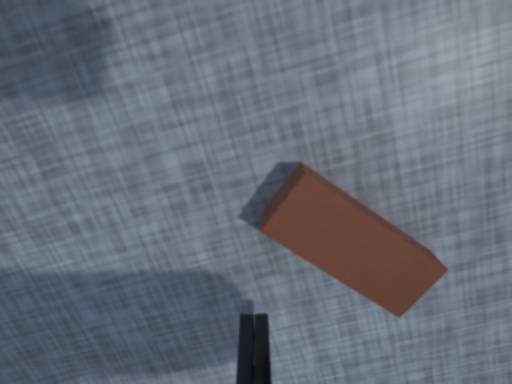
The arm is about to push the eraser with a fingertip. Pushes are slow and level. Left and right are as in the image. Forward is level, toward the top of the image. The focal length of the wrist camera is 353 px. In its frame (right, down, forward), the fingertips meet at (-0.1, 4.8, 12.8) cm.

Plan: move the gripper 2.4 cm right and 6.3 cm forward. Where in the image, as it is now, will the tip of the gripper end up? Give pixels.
(333, 156)

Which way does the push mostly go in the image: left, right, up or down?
up

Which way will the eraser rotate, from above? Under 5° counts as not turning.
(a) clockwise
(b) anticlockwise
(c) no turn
a
